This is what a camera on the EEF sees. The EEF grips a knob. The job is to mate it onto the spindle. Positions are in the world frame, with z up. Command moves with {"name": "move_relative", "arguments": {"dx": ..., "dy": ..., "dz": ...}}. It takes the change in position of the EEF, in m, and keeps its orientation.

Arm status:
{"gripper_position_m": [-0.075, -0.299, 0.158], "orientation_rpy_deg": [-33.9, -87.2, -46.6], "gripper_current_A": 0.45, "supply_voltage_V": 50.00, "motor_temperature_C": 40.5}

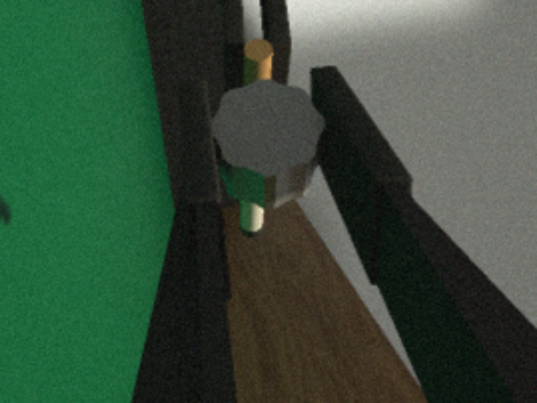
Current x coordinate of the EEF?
-0.075 m
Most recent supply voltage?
50.00 V
